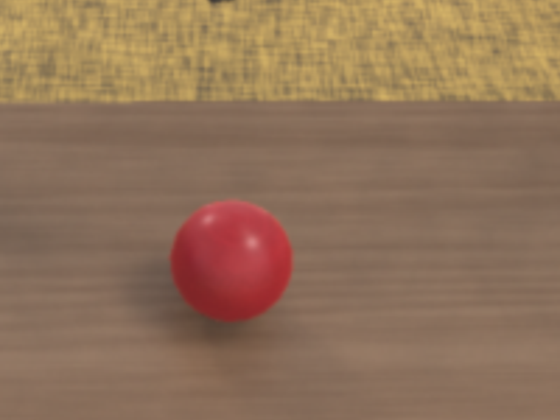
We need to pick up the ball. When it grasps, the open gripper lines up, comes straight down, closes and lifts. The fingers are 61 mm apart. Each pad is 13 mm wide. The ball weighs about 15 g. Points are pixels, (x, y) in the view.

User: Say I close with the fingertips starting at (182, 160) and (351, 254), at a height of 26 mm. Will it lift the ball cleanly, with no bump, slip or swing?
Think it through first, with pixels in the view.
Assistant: Way in: clear.
The fingers overlap it by 6 mm from their tips.
They meet a corner or a slope.
That's too steep for friction to hold.
Answer: No
